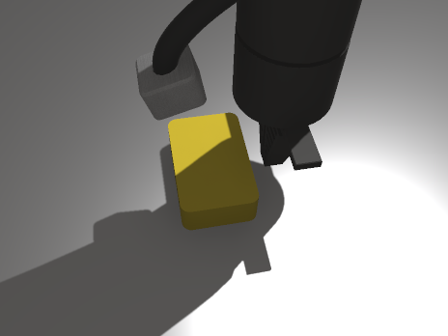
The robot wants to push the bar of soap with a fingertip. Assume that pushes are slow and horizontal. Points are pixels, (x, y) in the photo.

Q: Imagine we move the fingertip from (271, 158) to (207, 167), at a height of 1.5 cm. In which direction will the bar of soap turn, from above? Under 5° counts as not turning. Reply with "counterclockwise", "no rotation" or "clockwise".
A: no rotation
